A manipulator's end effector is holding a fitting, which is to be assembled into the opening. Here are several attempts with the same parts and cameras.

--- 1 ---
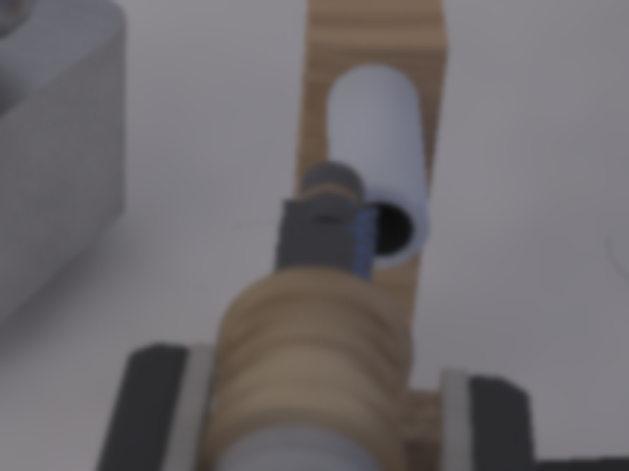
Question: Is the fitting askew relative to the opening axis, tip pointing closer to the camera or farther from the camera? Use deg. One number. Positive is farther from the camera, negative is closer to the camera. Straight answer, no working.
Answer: 5
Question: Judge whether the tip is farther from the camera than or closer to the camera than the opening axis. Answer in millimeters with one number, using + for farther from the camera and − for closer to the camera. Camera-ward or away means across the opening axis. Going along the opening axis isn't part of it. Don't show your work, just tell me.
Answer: -5.8
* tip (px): x=332, y=188
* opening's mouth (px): x=379, y=229

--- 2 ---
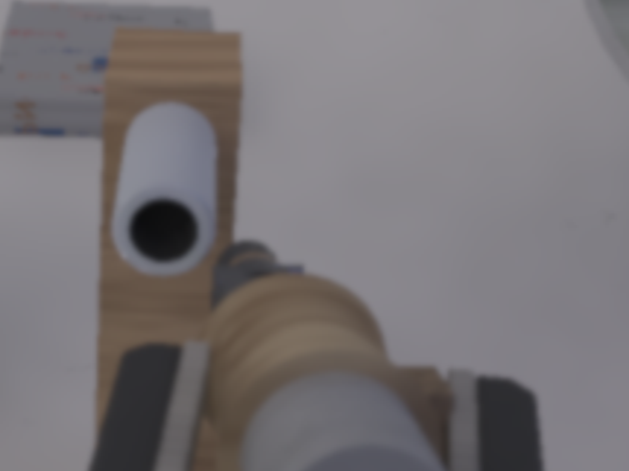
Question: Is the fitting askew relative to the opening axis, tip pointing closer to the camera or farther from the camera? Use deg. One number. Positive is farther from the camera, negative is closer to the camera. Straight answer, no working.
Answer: 8
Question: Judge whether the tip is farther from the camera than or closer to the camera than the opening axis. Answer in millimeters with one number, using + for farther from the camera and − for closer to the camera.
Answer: 3.5
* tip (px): x=246, y=270
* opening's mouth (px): x=163, y=230

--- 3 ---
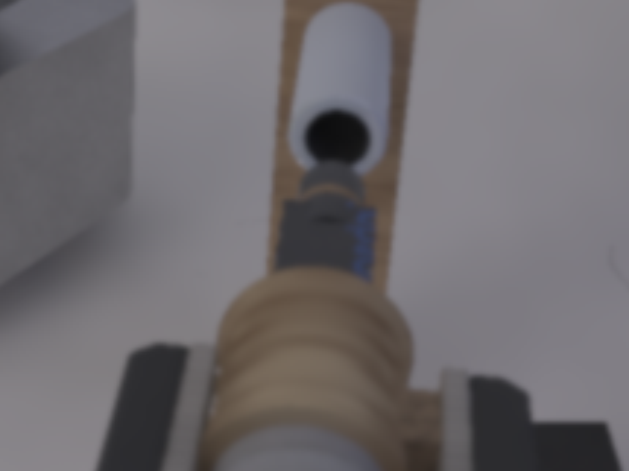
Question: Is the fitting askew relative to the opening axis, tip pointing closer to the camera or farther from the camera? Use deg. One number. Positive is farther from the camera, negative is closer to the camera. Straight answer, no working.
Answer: 0
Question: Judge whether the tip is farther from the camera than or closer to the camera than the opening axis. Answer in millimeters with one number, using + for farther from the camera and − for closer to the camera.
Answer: 0.0
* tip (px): x=332, y=188
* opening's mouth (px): x=337, y=139

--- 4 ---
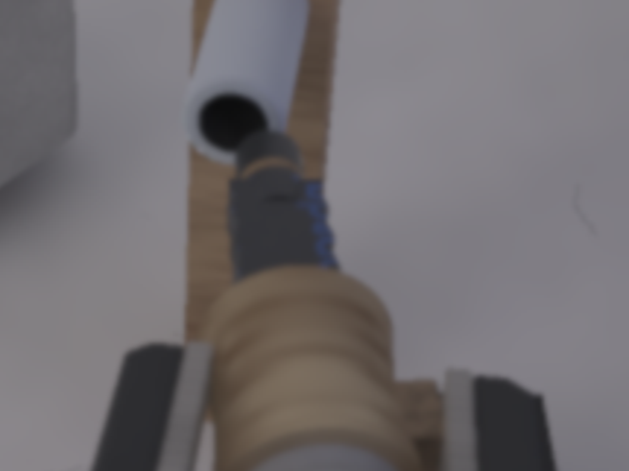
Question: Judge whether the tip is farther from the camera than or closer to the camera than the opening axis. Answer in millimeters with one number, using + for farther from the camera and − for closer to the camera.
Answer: 1.5
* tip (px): x=267, y=156
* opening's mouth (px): x=232, y=123

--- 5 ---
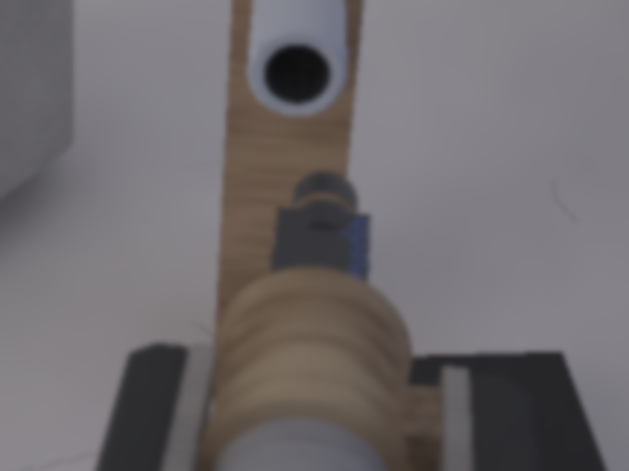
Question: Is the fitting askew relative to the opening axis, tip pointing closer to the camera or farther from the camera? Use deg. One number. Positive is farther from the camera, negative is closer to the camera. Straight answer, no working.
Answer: 4
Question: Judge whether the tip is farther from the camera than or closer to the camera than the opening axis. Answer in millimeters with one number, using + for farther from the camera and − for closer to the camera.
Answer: 6.7
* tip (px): x=324, y=199
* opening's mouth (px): x=297, y=74

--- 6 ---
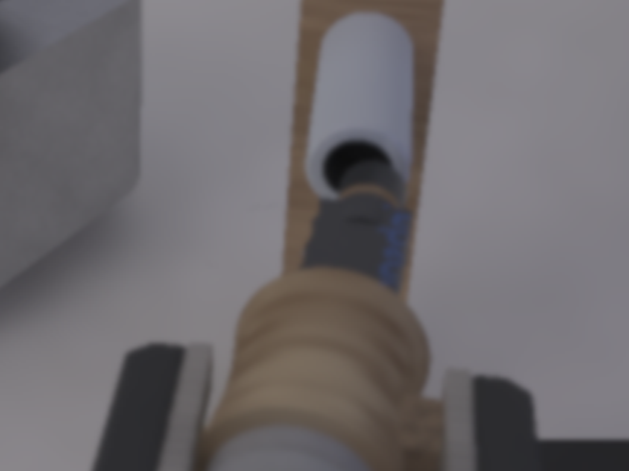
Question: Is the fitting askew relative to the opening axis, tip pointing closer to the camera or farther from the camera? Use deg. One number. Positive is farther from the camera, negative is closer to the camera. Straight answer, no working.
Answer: 3
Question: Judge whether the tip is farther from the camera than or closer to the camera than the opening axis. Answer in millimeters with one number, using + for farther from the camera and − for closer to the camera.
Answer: 1.3
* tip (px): x=374, y=189
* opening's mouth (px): x=357, y=170

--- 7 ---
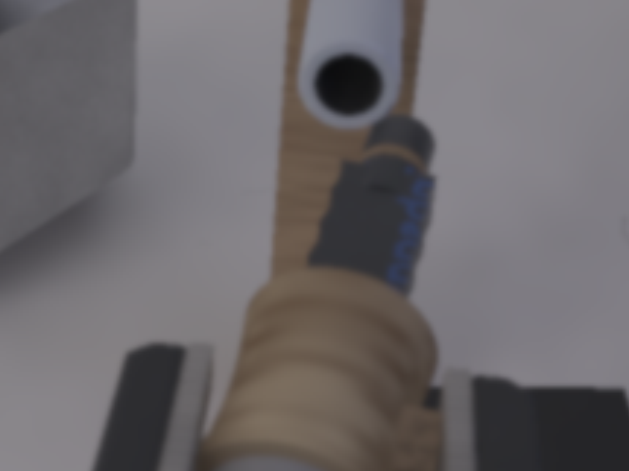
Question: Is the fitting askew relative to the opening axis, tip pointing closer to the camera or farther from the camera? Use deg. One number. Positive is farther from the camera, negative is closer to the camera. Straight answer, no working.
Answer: -11
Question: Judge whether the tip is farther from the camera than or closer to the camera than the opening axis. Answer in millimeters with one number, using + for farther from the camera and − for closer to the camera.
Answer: 1.2
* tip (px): x=402, y=139
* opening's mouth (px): x=348, y=85

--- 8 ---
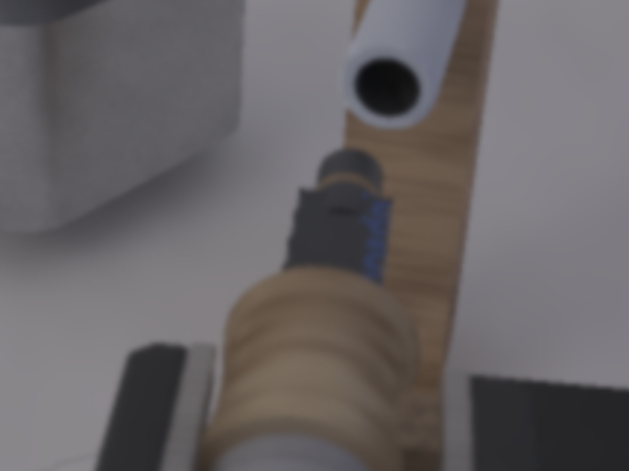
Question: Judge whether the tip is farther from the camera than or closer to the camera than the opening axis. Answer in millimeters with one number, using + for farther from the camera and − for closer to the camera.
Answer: 3.0
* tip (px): x=350, y=175
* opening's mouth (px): x=387, y=87
